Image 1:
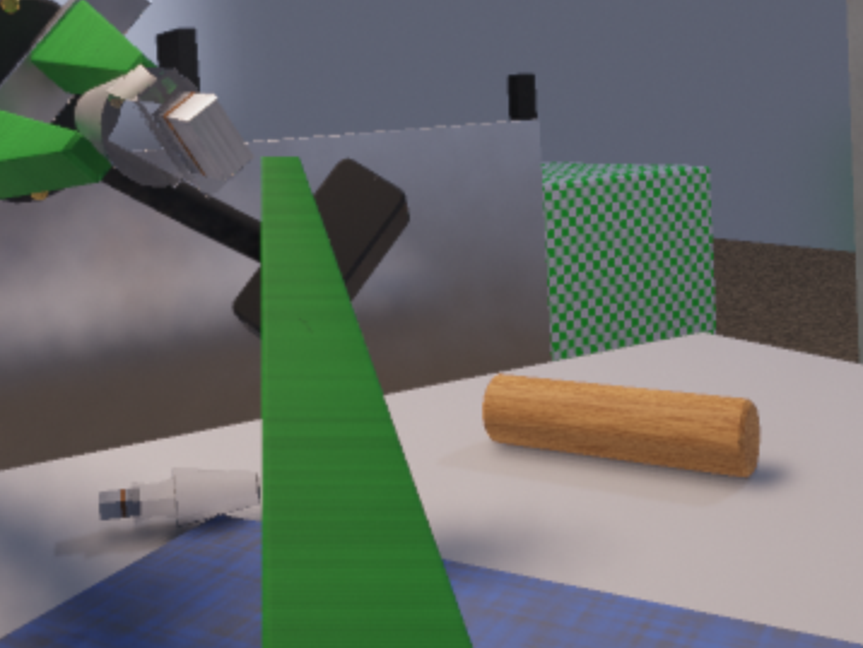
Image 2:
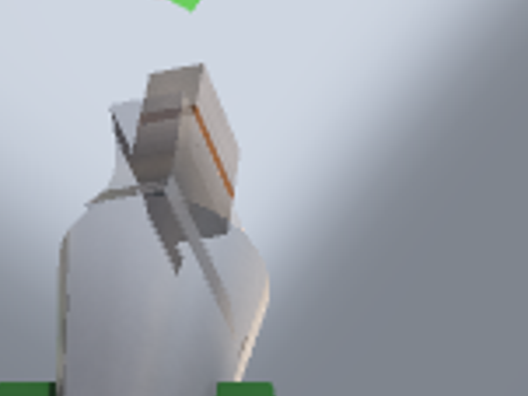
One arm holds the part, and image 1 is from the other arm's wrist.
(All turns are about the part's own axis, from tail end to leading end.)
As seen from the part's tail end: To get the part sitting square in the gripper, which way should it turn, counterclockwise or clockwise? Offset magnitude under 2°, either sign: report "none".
clockwise

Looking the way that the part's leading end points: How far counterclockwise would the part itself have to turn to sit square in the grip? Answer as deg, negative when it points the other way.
-13
